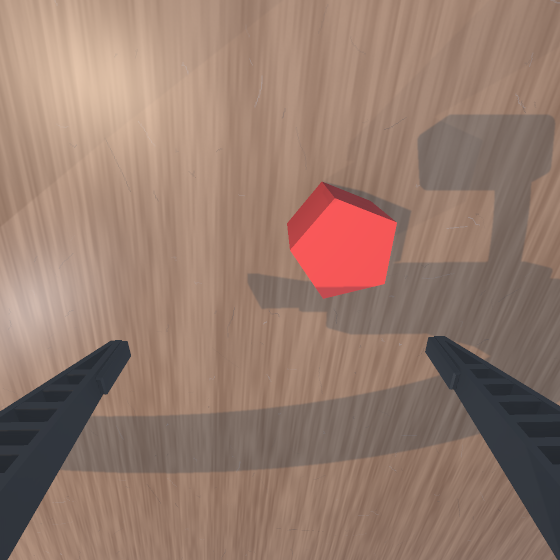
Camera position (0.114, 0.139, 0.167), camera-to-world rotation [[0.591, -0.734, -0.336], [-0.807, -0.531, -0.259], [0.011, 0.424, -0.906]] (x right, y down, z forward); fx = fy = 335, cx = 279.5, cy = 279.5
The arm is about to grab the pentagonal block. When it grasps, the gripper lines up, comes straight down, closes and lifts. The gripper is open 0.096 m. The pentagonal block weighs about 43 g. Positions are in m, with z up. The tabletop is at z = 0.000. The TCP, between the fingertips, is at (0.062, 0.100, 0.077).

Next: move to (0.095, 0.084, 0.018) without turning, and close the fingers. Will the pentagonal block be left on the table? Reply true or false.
false

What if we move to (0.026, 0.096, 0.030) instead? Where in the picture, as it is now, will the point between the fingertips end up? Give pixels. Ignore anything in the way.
(241, 339)

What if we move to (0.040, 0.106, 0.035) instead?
(238, 315)

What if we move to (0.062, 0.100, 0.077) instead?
(277, 345)

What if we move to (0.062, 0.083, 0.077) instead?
(317, 369)

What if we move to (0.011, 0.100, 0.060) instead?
(207, 401)

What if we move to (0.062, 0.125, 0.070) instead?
(215, 294)

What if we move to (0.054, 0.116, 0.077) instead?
(223, 336)
